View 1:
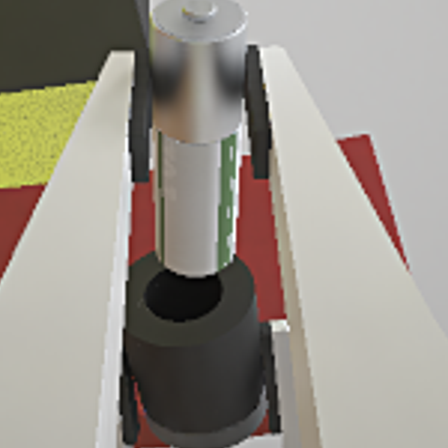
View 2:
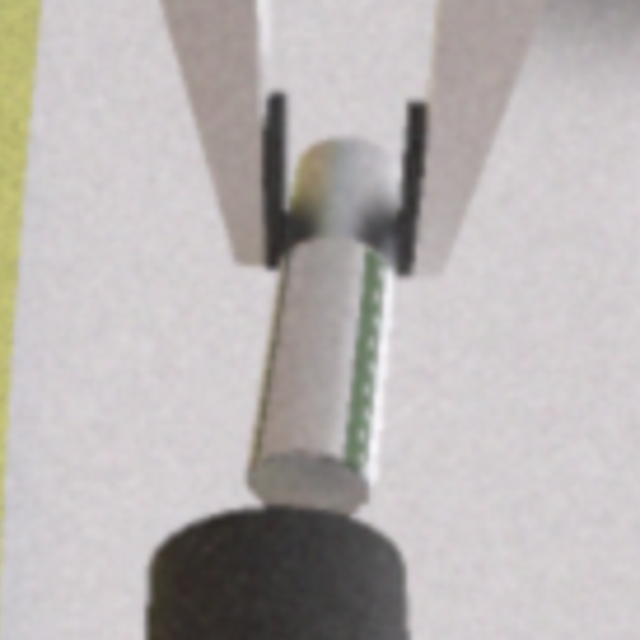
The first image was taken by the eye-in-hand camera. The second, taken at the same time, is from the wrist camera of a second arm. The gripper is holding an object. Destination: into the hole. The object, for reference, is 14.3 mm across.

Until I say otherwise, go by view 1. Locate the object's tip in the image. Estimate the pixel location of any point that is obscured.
(195, 248)
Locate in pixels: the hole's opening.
(183, 292)
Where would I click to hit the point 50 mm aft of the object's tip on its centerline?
(198, 14)
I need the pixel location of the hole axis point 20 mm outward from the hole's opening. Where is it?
(168, 217)
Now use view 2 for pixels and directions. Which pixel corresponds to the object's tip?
(308, 488)
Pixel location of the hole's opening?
(276, 576)
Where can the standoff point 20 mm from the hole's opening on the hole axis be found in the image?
(275, 425)
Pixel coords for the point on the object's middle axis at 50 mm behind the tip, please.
(348, 174)
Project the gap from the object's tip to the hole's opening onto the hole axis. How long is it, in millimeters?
11.4 mm
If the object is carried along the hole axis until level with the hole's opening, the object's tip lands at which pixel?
(311, 577)
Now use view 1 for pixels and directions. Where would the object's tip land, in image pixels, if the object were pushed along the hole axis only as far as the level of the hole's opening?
(202, 289)
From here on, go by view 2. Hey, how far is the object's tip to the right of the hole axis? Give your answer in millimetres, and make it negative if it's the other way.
3.6
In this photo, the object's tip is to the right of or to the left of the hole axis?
Right
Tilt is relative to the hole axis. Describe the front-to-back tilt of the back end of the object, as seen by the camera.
Leaning toward the camera
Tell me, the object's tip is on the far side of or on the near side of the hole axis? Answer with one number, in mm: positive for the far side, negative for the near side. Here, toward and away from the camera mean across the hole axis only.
0.3
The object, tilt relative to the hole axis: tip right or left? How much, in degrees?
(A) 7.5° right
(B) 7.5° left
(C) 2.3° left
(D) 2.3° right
B
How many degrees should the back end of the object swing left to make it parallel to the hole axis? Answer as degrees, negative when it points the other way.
7.5
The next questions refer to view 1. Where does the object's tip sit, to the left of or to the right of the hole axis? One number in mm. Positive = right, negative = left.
3.6
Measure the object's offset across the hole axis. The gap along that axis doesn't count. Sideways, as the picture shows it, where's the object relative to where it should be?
Too far right
